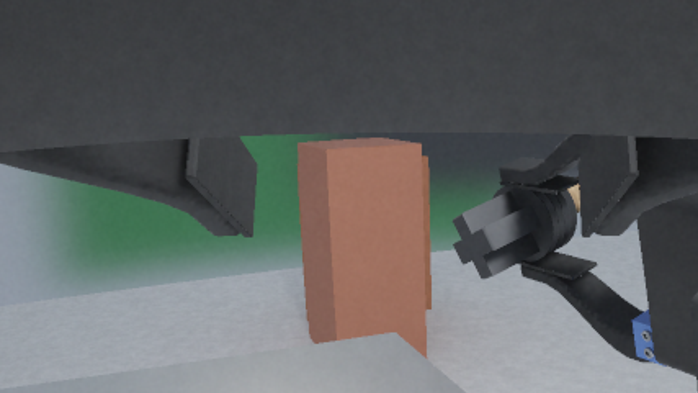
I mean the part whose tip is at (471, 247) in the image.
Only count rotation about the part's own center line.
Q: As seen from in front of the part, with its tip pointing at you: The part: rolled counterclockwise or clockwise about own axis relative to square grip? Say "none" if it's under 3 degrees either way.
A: counterclockwise
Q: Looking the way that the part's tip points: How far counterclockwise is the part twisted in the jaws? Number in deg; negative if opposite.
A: -24.5
